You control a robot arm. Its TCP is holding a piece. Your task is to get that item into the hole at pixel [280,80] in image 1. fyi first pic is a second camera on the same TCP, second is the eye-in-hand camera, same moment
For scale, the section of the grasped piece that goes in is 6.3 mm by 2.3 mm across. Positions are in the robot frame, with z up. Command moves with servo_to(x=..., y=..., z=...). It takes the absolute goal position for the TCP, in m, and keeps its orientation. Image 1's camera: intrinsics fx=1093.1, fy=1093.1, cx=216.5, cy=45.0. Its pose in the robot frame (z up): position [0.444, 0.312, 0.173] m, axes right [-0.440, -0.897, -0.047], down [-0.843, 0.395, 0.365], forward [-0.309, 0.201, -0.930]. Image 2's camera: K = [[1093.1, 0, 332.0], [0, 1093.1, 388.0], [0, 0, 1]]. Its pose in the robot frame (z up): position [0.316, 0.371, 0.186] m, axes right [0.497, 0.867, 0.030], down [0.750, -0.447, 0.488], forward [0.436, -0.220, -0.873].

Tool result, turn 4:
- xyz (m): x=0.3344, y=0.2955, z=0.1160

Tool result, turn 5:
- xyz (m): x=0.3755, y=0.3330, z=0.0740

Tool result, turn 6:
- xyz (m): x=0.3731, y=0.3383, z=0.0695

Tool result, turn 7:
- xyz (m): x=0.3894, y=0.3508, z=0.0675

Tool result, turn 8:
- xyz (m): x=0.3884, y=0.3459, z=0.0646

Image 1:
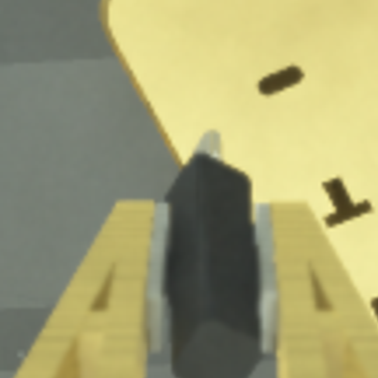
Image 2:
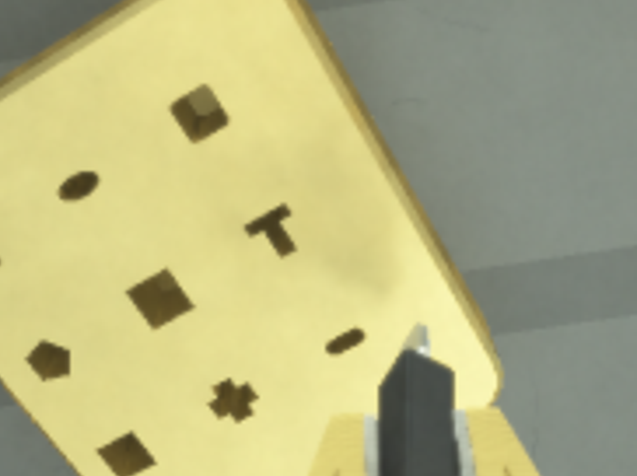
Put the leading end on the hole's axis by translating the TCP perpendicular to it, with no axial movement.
servo_to(x=0.3887, y=0.3343, z=0.0646)
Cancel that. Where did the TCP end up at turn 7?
x=0.3894, y=0.3508, z=0.0675
